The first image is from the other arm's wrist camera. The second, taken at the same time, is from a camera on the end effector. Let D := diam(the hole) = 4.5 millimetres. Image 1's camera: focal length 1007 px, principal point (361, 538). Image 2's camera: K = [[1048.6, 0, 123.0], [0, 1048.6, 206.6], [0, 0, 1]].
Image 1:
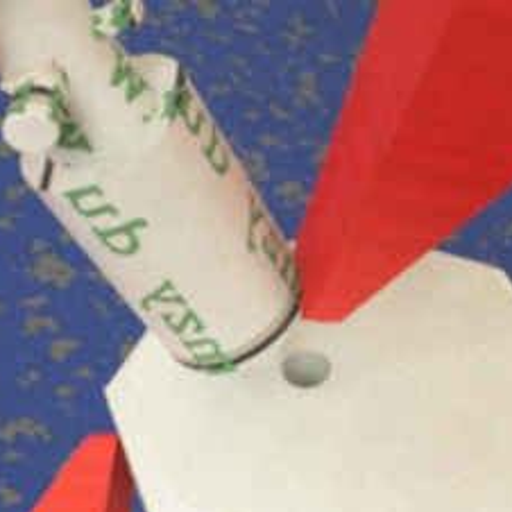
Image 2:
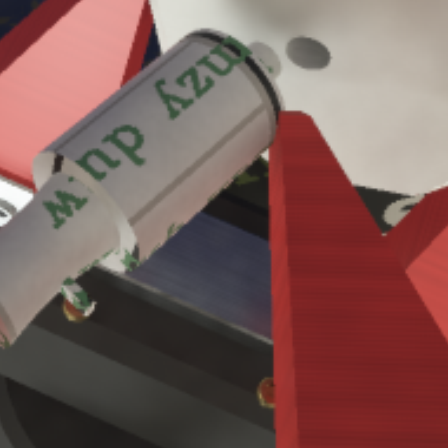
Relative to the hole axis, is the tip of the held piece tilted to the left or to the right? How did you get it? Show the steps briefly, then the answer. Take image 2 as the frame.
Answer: Tip at (264, 59)
30 mm back along its center line: (36, 253)
If it were straight, that would be at (150, 326)
The difference has a component of 134.4 px to the left
At about 12.16 px/mm, that's 134.4 / 12.16 = 11.1 mm
Its tail end leans asin(11.1 / 30) = 22° that way, so its tip points to the right
Final answer: right
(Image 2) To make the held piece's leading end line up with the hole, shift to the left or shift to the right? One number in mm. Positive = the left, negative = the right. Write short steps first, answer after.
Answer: Tip at (264, 59), hole at (307, 53)
Gap along the axis ≈ 2.6 mm
Pushed straight in, it lands at (273, 40)
Its miss has a component of 37.3 px to the left
Scale that way ≈ 10.46 px/mm
Offset = 37.3 / 10.46 = 3.6 mm
Final answer: -3.6
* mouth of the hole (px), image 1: (306, 368)
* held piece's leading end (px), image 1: (263, 350)
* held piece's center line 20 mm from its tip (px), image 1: (137, 171)
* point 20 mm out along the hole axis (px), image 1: (293, 180)
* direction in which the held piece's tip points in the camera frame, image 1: [0.37, 0.48, 0.80]
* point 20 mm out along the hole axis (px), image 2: (241, 219)
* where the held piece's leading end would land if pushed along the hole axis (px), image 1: (265, 370)
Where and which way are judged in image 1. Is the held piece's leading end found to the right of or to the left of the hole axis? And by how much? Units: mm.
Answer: 3.6 mm left
